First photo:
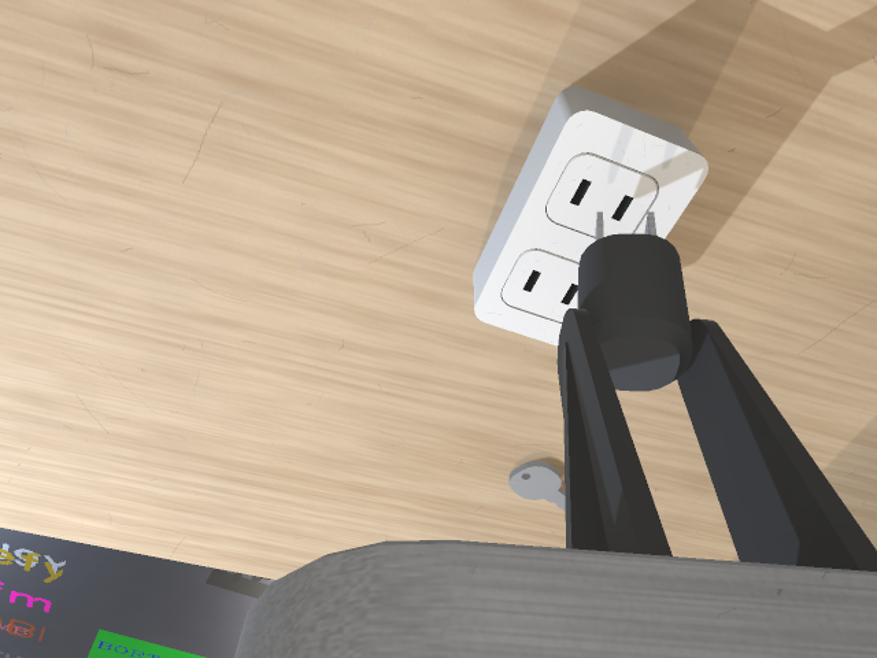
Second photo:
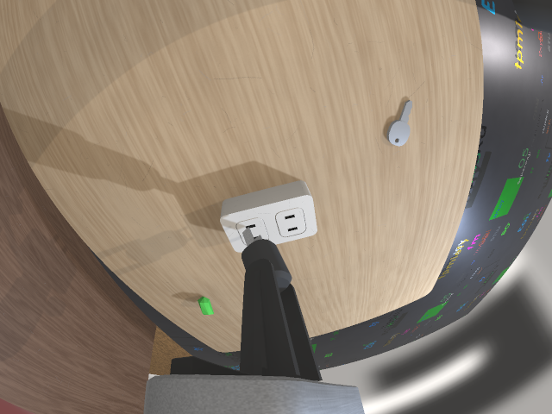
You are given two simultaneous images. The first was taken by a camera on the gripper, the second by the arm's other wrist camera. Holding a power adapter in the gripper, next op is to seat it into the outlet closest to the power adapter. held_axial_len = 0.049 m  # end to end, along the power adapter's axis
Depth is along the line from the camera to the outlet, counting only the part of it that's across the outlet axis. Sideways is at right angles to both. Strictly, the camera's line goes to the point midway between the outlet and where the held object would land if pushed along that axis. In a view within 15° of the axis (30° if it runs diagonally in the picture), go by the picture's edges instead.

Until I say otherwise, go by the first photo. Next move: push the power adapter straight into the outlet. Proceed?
No. Swing the power adapter's tail end 11.6° right and 6.2° to the near side, pivoting on its tip. Twist it 26.0° clockwise, as seen from its tail end. Shift the power adapter 3 mm left and 4 mm to the near side. Then guide it straight in.
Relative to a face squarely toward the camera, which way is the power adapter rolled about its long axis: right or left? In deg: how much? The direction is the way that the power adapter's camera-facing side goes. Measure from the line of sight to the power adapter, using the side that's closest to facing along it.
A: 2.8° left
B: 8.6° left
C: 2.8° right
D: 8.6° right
D
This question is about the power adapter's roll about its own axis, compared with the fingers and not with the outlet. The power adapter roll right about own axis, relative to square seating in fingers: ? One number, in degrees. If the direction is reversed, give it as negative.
-10.7
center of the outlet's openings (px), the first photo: [601, 200]
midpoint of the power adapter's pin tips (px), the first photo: [624, 220]
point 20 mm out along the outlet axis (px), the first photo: [616, 235]
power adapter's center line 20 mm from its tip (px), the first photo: [627, 271]
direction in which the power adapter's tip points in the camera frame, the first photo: [0.16, -0.73, 0.66]
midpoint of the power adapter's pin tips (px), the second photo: [251, 233]
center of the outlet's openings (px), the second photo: [252, 232]
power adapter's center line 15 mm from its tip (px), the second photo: [257, 247]
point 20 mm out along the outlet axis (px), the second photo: [253, 251]
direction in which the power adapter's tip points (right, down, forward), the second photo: [-0.33, -0.55, 0.77]
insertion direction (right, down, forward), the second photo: [-0.10, -0.58, 0.80]
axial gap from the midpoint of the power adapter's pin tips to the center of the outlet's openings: 7 mm
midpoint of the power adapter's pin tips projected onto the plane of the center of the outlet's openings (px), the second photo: [251, 227]
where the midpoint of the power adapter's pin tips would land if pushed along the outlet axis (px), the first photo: [618, 208]
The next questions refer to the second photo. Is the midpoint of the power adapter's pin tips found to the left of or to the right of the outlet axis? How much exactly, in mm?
1 mm left
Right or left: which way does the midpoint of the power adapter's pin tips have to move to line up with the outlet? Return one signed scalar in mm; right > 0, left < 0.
1
